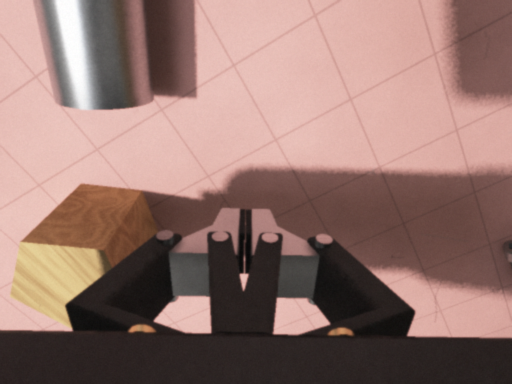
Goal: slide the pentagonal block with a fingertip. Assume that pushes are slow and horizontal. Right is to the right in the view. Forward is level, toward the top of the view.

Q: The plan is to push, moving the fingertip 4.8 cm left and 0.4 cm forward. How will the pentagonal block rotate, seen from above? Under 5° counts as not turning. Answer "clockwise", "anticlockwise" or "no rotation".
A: anticlockwise
